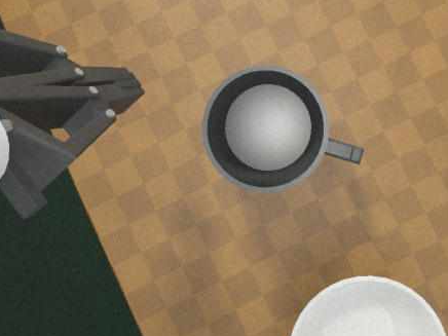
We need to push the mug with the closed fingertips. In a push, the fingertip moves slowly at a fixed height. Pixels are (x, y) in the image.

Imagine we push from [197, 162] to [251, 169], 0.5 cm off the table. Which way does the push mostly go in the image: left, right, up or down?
right

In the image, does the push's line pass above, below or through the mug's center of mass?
Below it

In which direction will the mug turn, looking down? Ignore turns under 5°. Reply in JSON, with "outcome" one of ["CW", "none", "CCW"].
{"outcome": "CCW"}
